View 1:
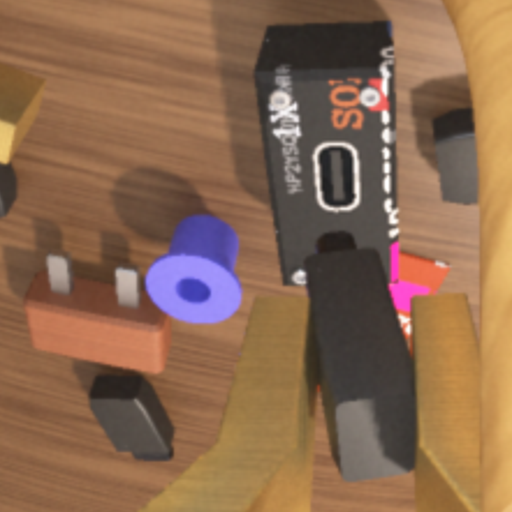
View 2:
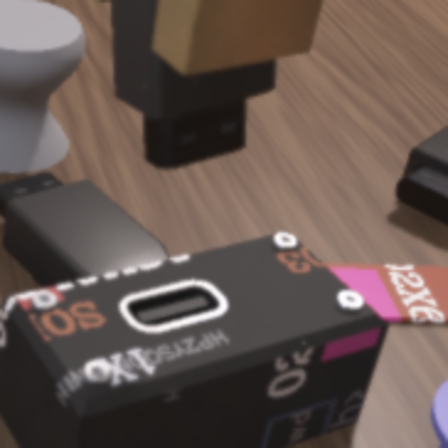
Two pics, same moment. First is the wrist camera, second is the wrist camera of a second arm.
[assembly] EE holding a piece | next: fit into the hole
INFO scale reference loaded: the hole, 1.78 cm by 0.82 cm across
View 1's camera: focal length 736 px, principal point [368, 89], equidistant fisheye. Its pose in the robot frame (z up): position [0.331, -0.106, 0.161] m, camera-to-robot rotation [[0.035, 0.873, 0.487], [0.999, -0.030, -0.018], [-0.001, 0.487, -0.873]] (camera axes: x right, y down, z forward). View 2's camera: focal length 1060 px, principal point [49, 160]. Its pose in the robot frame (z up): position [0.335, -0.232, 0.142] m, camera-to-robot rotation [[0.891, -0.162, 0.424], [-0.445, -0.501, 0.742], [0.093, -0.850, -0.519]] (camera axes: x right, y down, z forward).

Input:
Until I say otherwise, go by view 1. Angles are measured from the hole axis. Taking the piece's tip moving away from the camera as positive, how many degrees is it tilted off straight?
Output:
6°

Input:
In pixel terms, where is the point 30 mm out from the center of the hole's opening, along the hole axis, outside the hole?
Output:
[331, 267]

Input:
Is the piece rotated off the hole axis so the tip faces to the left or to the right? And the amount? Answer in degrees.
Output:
9° left

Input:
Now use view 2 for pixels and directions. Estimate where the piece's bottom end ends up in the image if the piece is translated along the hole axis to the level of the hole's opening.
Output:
[166, 302]

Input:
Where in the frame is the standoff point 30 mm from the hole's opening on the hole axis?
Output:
[202, 158]

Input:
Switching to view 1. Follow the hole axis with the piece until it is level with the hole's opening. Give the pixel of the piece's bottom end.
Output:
[341, 174]

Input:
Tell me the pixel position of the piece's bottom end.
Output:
[336, 266]

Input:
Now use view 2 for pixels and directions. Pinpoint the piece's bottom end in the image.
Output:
[195, 152]

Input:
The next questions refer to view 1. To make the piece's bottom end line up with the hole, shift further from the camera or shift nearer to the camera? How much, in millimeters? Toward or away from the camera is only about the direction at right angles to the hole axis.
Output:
0.9 mm further

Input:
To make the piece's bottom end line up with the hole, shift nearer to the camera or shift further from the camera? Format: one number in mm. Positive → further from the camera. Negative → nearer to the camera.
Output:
0.9

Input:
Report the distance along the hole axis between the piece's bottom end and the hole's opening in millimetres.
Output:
30.7 mm

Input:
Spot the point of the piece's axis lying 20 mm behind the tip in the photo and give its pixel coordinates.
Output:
[352, 335]

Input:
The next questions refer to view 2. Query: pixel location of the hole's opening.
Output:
[173, 305]

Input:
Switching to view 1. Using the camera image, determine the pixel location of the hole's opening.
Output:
[337, 177]
